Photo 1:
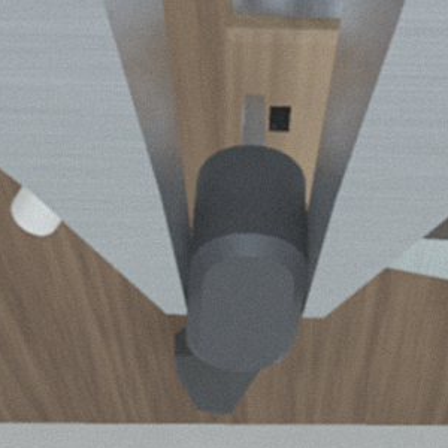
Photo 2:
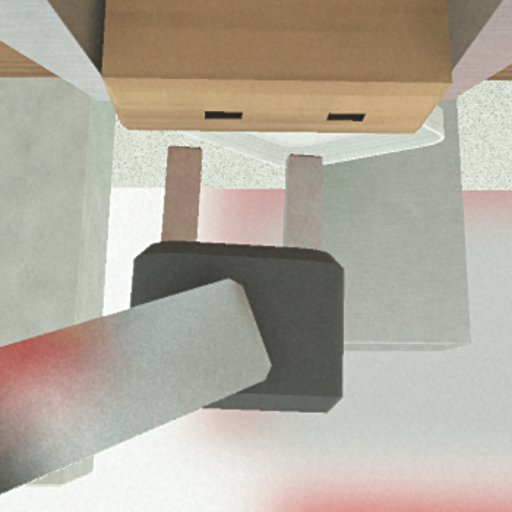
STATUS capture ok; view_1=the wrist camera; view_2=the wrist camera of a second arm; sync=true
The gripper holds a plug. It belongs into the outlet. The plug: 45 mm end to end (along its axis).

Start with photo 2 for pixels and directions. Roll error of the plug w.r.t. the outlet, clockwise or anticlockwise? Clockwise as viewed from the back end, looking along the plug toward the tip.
Clockwise

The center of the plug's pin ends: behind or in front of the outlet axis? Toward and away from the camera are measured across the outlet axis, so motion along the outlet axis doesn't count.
Behind

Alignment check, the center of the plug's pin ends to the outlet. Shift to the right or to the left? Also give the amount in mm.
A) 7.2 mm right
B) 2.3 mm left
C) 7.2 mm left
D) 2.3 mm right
A

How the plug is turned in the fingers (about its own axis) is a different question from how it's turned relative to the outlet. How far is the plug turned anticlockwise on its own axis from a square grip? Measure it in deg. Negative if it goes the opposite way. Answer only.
-4
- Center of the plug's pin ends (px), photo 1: (248, 150)
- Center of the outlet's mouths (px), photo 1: (277, 159)
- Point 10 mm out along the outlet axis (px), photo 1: (276, 192)
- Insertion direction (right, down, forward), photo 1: [0.03, -0.84, 0.55]
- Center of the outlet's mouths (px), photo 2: (285, 116)
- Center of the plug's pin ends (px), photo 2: (245, 152)
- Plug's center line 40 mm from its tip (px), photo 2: (234, 377)
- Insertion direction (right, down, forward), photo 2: [0.00, -0.96, 0.28]
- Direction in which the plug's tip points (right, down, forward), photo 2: [0.04, -0.96, 0.29]
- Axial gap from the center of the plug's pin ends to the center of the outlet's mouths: 5.1 mm
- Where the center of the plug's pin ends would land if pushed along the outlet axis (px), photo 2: (245, 126)
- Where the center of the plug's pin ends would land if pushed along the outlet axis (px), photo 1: (249, 133)
